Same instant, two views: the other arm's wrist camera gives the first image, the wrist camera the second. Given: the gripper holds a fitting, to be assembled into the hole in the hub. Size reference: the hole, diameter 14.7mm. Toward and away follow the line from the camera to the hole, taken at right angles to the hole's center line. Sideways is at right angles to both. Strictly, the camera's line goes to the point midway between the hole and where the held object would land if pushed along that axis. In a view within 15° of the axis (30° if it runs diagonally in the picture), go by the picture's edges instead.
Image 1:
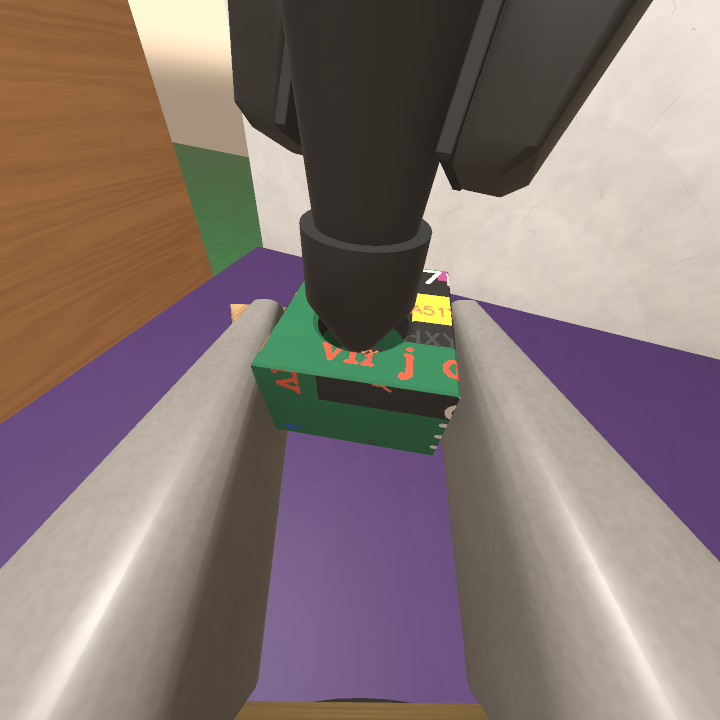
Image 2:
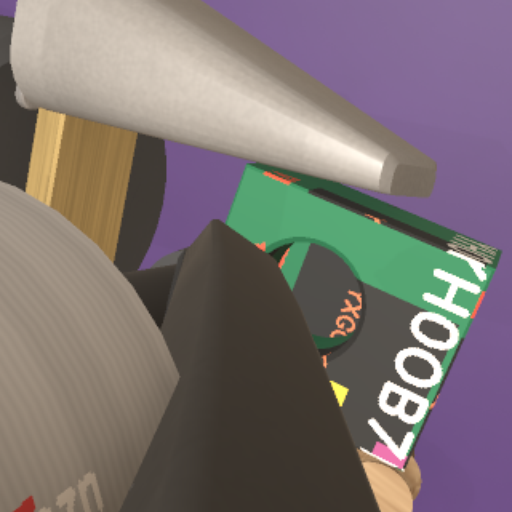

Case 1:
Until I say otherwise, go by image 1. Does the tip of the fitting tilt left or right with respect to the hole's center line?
left
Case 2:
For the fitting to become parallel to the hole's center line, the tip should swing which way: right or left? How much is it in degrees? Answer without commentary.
right, 1.7 degrees
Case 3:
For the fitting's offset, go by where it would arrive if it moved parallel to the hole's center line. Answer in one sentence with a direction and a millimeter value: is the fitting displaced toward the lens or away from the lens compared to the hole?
It is displaced 7.2 mm toward the lens.
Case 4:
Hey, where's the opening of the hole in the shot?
(363, 318)
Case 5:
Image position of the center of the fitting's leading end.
(357, 338)
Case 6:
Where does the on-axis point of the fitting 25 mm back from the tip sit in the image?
(377, 72)
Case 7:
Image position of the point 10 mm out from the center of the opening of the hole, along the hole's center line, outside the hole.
(367, 257)
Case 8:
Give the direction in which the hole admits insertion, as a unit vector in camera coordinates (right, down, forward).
[-0.04, 0.69, 0.72]
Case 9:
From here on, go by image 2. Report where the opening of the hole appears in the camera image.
(301, 301)
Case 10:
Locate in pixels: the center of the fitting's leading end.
(243, 282)
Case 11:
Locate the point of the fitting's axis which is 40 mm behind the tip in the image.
(47, 388)
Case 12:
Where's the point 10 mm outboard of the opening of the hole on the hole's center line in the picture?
(275, 319)
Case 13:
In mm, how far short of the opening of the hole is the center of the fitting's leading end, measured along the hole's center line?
1.9 mm
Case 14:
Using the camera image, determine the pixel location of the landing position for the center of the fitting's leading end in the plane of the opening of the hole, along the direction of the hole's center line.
(249, 279)
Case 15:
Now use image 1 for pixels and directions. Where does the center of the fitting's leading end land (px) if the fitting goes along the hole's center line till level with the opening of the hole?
(357, 349)
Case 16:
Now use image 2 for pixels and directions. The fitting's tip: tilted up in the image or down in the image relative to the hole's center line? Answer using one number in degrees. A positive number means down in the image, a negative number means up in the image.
-1.2
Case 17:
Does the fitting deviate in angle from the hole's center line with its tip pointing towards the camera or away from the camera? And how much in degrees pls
towards, 1.2 degrees
